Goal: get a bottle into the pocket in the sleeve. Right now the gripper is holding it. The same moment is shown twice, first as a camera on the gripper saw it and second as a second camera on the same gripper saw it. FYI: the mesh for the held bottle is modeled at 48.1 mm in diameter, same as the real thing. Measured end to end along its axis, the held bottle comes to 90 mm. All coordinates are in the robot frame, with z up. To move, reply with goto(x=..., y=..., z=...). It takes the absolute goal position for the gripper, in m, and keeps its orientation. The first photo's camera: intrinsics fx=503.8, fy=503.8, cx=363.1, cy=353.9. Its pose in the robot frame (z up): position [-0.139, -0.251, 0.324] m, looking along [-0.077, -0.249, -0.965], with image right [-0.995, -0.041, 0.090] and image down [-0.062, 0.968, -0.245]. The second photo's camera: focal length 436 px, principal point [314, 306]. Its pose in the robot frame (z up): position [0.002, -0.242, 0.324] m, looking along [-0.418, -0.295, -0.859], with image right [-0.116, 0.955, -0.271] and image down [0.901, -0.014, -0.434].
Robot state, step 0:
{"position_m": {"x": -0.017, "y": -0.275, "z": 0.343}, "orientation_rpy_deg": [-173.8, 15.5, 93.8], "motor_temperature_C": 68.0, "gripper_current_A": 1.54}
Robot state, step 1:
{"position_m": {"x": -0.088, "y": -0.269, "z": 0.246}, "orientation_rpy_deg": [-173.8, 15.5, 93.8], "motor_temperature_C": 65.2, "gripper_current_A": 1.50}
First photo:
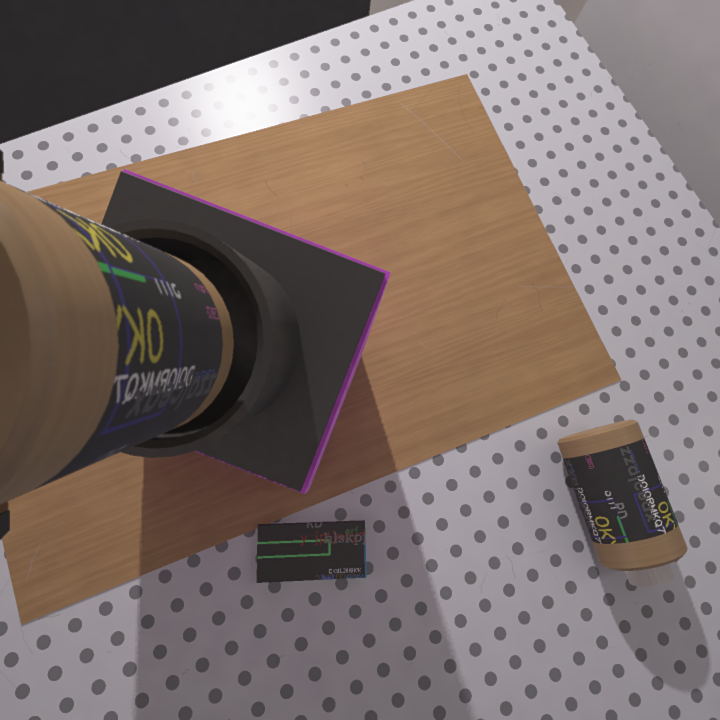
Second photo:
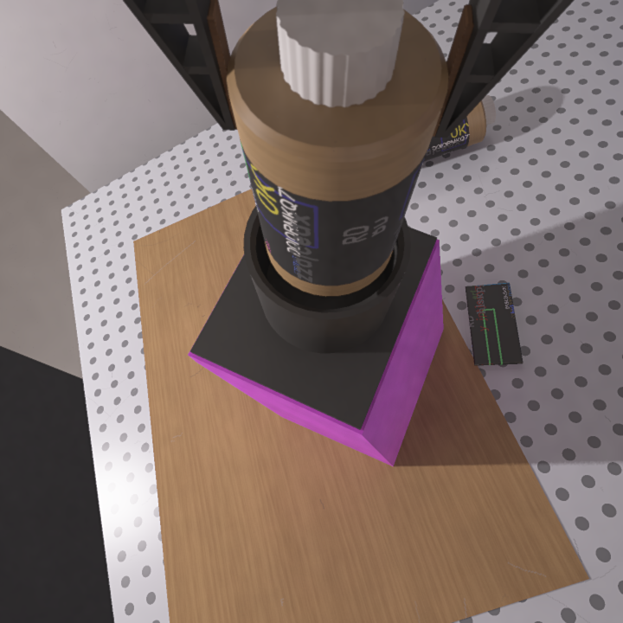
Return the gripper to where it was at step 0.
goto(x=-0.017, y=-0.275, z=0.343)
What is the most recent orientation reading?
[-173.8, 15.5, 93.8]
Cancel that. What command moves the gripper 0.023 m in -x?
goto(x=-0.111, y=-0.269, z=0.246)
